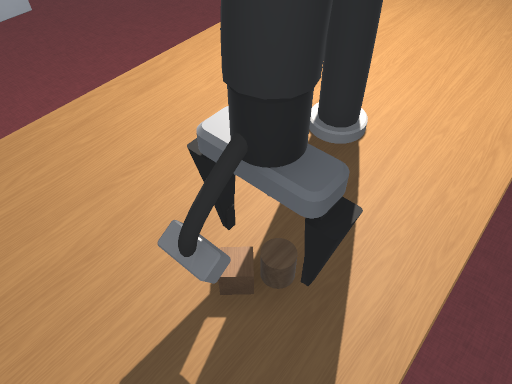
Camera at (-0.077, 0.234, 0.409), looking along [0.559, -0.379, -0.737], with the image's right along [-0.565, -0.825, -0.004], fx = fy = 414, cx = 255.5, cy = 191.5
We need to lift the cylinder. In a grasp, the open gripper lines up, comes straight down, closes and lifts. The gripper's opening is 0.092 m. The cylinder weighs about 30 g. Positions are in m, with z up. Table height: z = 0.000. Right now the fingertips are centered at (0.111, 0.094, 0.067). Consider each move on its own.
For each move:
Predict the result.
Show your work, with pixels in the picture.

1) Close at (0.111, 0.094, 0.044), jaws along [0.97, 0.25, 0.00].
Open fingertips: (233, 240) and (301, 290)
Their height above the table: 0.044 m
Way in: clear.
Between the pads: nothing. They close 0.003 m short of it.
Answer: The fingers miss it, and close on air.

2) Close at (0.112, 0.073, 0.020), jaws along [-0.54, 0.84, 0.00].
Open fingertips: (265, 301) and (295, 234)
Their height above the table: 0.020 m
Way in: clear.
The fingers overlap it by 0.021 m from their tips.
Width at the pads: 0.038 m
Once gripped, the pads press on it head-on.
Weight: about 30 g
Center of mass: (278, 263), 0.004 m horizontally from the middle of where it's gripped
The pads can hold that.
Answer: It's held firmly, and lifts cleanly.

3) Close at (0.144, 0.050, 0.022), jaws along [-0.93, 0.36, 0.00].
Open fingertips: (270, 206) and (291, 269)
Their height above the table: 0.022 m
Way in: a finger hits the cylinder at (296, 259).
Answer: A finger hits the cylinder on the way in.

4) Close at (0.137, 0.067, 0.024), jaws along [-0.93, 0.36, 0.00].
Open fingertips: (261, 214) and (282, 280)
Their height above the table: 0.024 m
Way in: clear.
The fingers overlap it by 0.016 m from their tips.
Width at the pads: 0.039 m
Once gripped, the pads press on it head-on.
Weight: about 30 g
Center of mass: (278, 263), 0.002 m horizontally from the middle of where it's gripped
The pads can hold that.
Answer: It's held firmly, and lifts cleanly.

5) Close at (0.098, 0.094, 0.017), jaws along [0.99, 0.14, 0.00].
Open fingertips: (244, 259) and (304, 316)
Their height above the table: 0.017 m
Way in: a finger hits the wooden cube at (240, 251).
Answer: A finger hits the wooden cube on the way in.
